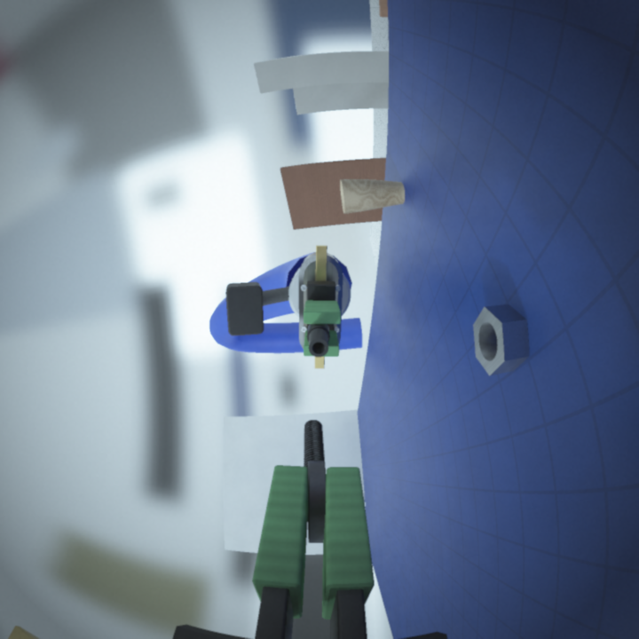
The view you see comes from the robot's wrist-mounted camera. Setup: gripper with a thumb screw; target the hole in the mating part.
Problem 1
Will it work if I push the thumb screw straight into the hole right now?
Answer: No. Shift the thumb screw 2.1 mm to the right. Then push it straight in.

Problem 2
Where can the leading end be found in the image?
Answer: (313, 426)

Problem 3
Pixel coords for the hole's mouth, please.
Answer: (318, 348)

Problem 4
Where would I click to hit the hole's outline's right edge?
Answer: (325, 348)

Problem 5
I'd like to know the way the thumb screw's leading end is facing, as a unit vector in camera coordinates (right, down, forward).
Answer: [-0.02, -0.31, 0.95]

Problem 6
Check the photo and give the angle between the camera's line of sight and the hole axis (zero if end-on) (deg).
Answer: 22.3 degrees

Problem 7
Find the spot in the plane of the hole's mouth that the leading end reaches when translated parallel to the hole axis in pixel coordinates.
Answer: (314, 348)

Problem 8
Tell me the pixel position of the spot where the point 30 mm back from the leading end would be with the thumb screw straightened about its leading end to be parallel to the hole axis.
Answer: (311, 498)
